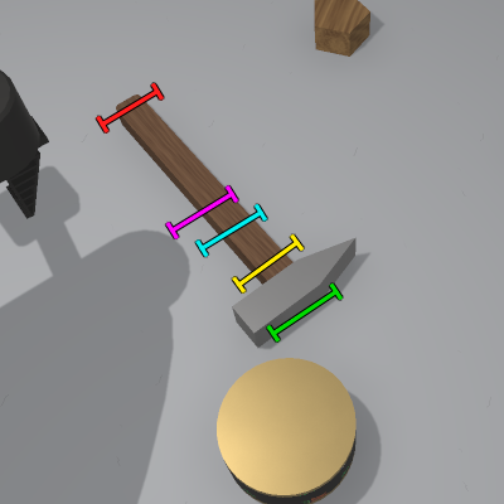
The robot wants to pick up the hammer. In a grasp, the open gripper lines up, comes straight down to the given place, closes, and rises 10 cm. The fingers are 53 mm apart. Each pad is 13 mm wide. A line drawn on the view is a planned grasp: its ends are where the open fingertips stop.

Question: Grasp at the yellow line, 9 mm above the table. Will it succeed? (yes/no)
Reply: yes
